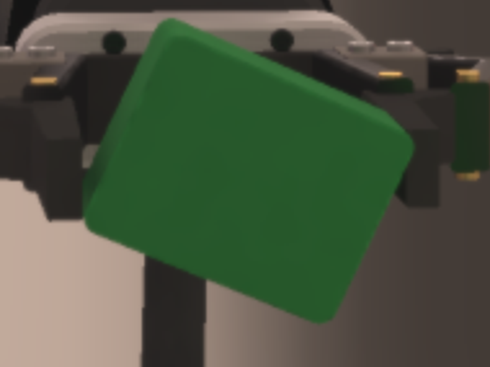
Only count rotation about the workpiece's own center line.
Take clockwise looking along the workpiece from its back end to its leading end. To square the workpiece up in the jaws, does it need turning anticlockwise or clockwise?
clockwise

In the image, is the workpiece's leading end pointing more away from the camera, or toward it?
toward

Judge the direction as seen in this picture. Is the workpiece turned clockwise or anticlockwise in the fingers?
clockwise
